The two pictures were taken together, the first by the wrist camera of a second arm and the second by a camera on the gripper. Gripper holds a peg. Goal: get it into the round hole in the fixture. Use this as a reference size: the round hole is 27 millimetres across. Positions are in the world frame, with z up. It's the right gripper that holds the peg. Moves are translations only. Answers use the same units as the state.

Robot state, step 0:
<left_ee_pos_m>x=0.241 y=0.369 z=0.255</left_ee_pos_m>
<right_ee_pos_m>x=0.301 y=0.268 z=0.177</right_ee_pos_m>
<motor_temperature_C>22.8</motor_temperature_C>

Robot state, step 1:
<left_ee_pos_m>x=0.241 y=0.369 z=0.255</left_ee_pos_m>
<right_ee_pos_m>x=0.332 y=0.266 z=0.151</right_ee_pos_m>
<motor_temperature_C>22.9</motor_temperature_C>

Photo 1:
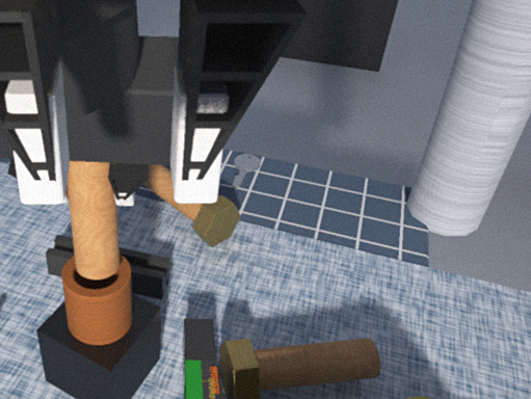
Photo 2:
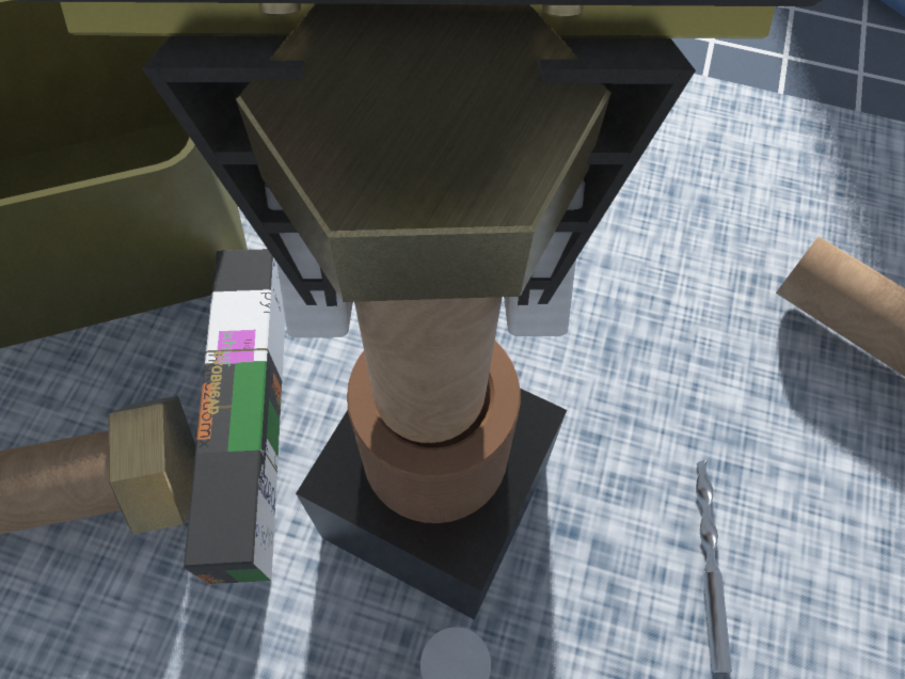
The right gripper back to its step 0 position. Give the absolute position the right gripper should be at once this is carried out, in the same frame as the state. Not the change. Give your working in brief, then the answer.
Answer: Now at x=0.332 y=0.266 z=0.151
Move by x=-0.031 y=0.002 z=0.026
x: 0.332 - 0.031 = 0.301
y: 0.266 + 0.002 = 0.268
z: 0.151 + 0.026 = 0.177
Answer: x=0.301 y=0.268 z=0.177
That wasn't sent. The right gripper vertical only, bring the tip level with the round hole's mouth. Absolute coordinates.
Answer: x=0.332 y=0.266 z=0.146
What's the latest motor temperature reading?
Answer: 22.9 C
